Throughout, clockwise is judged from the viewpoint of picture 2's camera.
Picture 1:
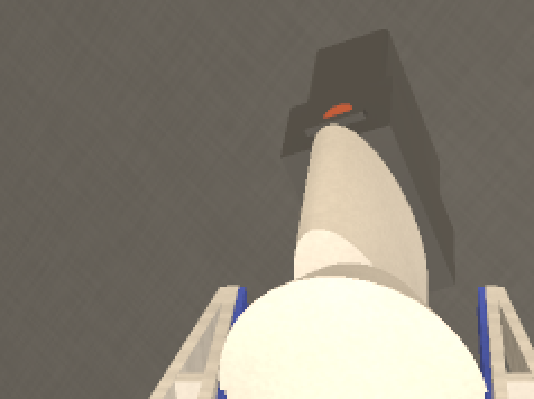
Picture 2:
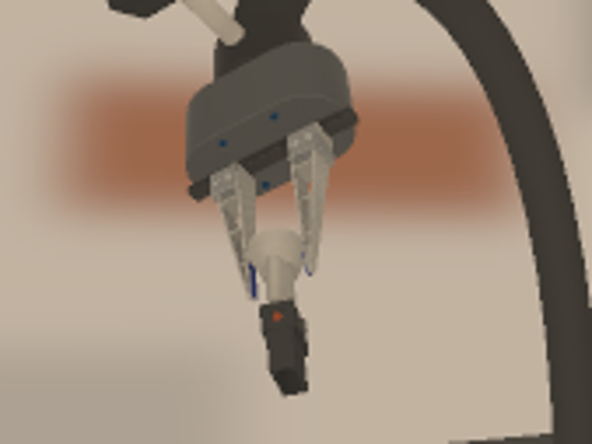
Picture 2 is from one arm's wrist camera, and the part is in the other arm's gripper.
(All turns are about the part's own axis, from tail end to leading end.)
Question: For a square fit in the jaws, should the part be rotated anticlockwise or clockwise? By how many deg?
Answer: 19° anticlockwise
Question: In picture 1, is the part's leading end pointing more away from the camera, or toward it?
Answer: away
